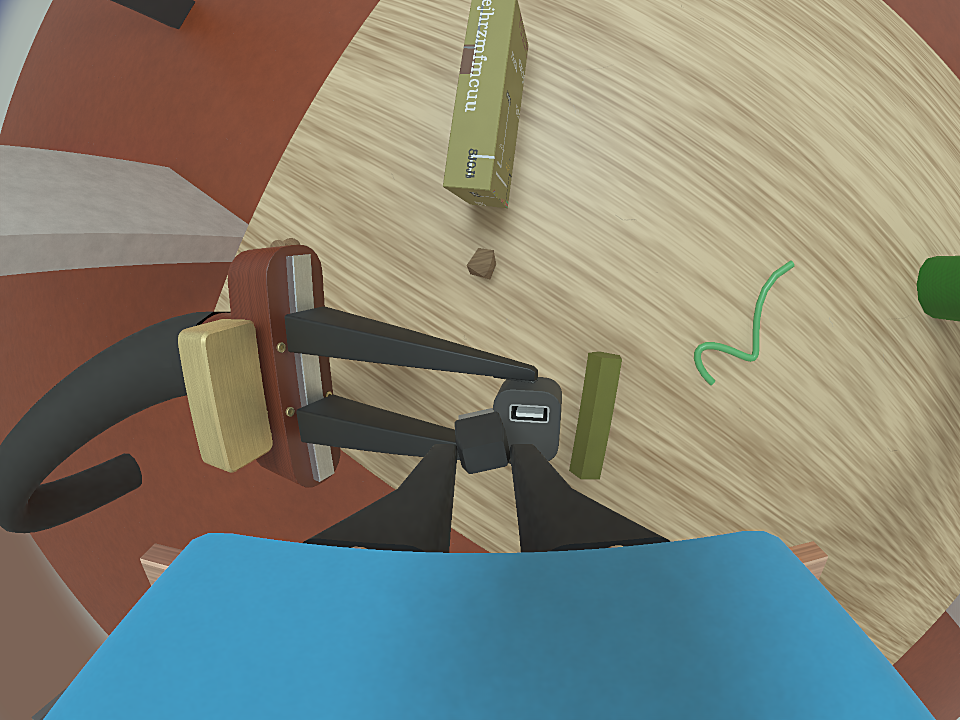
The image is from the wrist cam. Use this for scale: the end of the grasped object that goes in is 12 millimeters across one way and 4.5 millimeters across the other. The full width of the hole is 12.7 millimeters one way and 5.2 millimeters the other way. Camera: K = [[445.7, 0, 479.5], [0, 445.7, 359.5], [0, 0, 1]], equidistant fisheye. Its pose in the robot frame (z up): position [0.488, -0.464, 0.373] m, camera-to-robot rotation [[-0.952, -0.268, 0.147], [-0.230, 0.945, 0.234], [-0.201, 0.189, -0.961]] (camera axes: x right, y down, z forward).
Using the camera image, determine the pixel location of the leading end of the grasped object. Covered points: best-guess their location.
(476, 417)
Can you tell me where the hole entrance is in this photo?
(529, 413)
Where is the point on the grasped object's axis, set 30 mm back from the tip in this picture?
(484, 452)
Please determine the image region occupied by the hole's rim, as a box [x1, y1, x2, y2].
[511, 405, 547, 421]
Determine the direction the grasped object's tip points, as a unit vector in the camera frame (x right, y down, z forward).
[-0.08, -0.20, 0.98]
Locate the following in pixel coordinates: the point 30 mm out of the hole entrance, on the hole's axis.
(518, 453)
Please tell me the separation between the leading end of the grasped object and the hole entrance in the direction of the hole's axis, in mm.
5.3 mm
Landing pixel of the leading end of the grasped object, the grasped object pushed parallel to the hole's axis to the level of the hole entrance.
(479, 411)
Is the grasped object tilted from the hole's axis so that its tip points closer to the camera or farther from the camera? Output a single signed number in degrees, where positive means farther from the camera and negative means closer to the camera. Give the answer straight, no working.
9
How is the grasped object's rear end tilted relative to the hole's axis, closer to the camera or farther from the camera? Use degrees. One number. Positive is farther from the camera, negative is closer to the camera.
-9
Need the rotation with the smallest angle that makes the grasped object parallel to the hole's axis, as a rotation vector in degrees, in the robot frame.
[-7, 15, -1]
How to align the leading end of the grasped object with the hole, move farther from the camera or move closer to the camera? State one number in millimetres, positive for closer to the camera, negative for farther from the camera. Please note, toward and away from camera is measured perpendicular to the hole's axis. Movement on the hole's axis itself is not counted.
6.3
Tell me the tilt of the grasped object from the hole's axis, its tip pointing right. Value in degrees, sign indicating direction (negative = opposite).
-14
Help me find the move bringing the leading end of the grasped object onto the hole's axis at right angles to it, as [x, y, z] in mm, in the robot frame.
[-17.0, -4.4, 0.0]
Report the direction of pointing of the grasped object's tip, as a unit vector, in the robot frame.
[0.27, 0.06, -0.96]
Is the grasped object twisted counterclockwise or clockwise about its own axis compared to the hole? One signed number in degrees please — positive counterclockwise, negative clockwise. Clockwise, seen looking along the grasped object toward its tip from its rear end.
12
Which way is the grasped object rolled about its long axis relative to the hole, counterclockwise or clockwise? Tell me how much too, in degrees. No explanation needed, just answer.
counterclockwise, 12 deg
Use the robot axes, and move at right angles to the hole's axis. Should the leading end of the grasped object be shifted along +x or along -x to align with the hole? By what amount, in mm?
-x, 17.0 mm
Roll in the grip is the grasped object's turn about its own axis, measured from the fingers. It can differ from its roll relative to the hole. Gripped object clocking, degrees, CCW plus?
+12°
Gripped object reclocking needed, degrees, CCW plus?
-12°
